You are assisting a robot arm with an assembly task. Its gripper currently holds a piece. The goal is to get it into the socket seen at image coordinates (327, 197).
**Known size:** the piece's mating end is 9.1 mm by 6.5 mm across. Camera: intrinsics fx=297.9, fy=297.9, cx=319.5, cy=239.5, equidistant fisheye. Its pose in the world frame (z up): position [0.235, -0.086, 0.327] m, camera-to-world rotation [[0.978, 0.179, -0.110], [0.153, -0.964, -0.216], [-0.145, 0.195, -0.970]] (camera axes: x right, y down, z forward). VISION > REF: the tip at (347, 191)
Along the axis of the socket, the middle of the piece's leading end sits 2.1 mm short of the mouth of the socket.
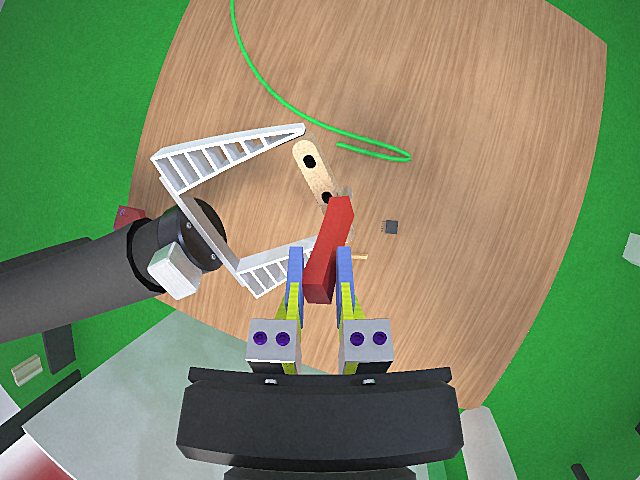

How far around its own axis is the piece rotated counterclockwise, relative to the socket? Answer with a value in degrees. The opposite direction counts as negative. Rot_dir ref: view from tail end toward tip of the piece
-8
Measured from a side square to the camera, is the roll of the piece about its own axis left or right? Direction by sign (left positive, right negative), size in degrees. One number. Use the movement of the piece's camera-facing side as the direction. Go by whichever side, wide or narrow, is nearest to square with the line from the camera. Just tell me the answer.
27
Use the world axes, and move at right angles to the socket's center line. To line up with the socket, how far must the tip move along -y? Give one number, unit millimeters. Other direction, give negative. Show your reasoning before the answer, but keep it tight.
Move right ≈ -13.1 mm, along [0.96, 0.28, -0.09]
Move to the far side ≈ 4.1 mm, along [0.21, -0.87, -0.45]
y: -13.1 × 0.28 + 4.1 × -0.87 = -7.2 mm
Answer: 7.2
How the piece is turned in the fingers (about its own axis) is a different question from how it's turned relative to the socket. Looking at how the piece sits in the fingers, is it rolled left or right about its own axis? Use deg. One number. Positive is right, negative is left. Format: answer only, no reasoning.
-17
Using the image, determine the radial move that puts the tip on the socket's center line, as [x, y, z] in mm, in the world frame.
[-11.6, -7.2, -0.6]
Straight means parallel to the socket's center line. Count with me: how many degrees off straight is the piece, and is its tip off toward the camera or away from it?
6 degrees, toward the camera.
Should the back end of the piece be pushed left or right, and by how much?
Right, 16°
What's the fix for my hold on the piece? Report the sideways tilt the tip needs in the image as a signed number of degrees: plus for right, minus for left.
-16°
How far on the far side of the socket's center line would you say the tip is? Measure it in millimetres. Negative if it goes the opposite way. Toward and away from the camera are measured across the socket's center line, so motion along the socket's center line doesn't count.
-4.1
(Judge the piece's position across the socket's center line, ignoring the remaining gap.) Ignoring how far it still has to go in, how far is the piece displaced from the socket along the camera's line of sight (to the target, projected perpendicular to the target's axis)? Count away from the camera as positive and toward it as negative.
-4.1 mm
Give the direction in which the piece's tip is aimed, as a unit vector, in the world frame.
[0.04, 0.56, -0.83]
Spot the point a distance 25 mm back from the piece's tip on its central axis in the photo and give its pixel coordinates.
(339, 216)
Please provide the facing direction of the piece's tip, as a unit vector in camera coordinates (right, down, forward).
[0.24, -0.69, 0.68]
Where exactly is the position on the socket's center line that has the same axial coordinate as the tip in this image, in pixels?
(327, 199)
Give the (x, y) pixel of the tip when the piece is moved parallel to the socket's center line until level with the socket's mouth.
(346, 189)
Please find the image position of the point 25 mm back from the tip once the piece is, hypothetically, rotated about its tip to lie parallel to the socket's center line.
(350, 212)
